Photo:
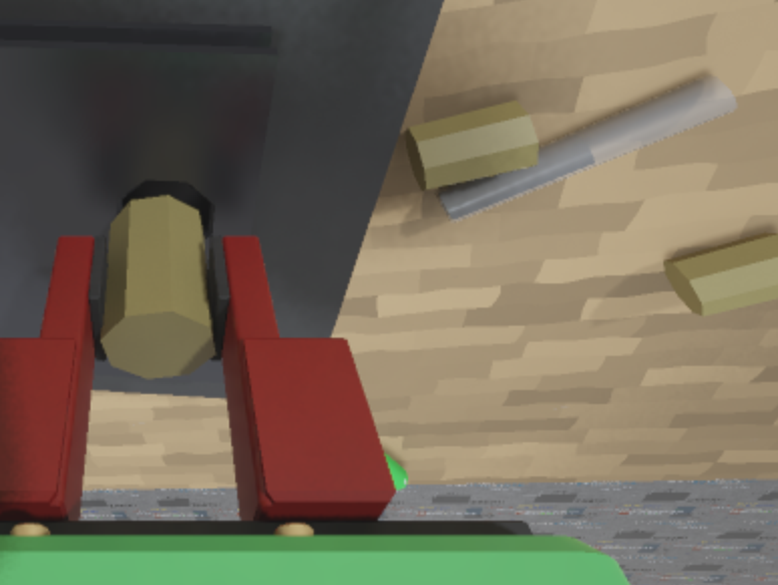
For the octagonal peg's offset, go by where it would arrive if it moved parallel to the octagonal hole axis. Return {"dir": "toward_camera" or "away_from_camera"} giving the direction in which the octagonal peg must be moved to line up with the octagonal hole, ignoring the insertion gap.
{"dir": "toward_camera"}

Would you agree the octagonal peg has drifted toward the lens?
No

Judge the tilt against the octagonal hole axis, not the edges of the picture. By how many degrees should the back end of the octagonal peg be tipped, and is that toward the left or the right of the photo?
4°, toward the left.

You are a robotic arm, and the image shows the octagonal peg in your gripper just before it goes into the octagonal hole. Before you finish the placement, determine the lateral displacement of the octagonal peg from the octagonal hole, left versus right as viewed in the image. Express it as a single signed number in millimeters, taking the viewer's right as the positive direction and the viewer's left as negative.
-1.7 mm

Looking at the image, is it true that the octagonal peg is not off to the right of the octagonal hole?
Yes

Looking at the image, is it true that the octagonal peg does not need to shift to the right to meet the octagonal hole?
No
